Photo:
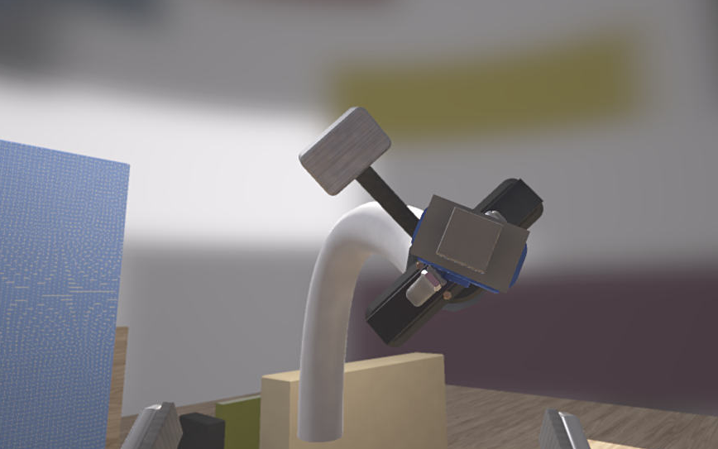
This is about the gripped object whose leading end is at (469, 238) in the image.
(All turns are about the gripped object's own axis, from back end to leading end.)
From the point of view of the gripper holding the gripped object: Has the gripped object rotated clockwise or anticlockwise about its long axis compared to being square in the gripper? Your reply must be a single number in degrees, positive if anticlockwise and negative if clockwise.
-24.7
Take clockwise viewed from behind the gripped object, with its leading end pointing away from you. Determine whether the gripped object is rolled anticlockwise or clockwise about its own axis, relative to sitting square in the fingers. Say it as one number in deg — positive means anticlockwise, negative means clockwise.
-24.7
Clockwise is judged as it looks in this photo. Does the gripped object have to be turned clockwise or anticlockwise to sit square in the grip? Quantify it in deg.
clockwise, 24.7 deg
